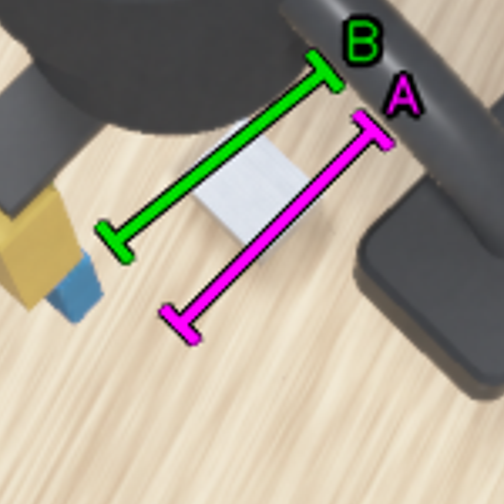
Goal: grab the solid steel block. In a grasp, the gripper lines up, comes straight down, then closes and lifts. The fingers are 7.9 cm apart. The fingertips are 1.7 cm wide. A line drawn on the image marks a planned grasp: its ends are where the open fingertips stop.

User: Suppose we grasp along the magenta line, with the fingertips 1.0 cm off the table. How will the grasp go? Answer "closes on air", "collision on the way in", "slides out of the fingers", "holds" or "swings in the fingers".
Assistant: holds
